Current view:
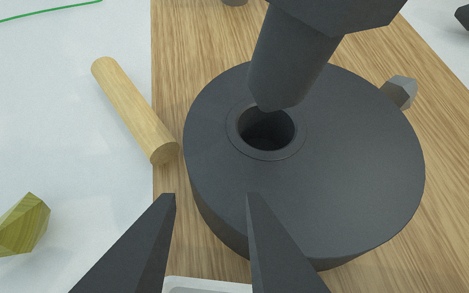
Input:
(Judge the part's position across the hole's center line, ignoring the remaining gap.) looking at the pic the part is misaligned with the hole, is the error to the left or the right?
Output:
to the left
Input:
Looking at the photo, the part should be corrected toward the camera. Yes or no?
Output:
No
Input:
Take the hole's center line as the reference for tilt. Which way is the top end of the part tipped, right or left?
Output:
It's tipped right.
